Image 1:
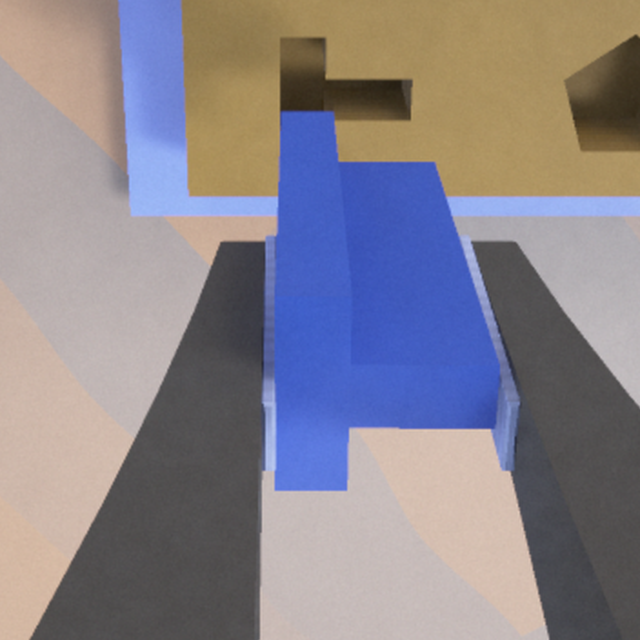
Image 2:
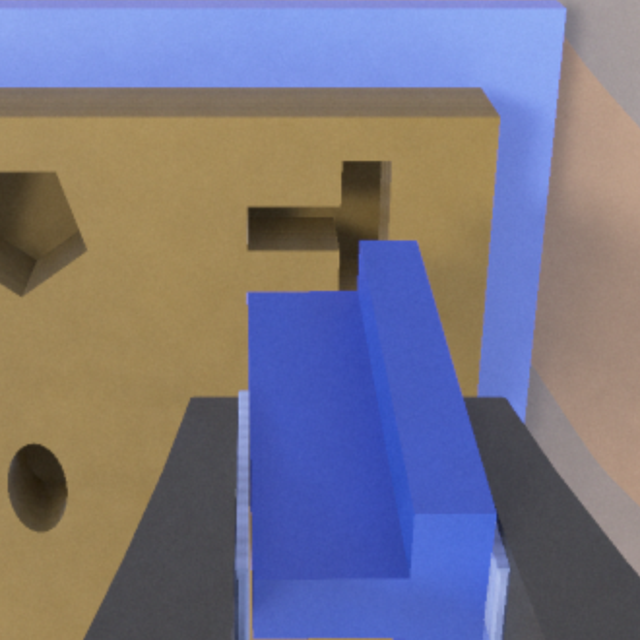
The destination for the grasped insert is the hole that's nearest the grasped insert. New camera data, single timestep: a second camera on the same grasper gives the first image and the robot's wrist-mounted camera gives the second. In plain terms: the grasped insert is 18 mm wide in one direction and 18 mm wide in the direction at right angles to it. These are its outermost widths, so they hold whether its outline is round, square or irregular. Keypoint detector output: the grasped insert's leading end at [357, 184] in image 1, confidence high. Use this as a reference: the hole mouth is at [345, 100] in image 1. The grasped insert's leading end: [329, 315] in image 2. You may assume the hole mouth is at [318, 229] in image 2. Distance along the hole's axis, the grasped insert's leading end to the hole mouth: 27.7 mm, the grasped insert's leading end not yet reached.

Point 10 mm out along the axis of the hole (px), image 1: [349, 127]
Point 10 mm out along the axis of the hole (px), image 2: [322, 257]
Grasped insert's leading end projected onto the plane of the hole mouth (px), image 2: [318, 228]
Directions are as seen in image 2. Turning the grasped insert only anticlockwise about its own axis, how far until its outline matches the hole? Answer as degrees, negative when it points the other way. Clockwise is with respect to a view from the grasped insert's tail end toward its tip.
0
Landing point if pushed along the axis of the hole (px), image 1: [345, 101]
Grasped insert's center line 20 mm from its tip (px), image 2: [342, 412]
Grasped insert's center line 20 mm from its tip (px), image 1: [366, 253]
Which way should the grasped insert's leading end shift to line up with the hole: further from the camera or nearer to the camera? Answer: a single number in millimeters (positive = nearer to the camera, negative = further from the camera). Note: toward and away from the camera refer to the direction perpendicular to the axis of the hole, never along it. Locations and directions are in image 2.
-0.1
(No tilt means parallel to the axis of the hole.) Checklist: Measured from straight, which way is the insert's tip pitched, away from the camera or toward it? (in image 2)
The tip is pitched 4° toward the camera.
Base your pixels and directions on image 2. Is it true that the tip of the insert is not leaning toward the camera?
No
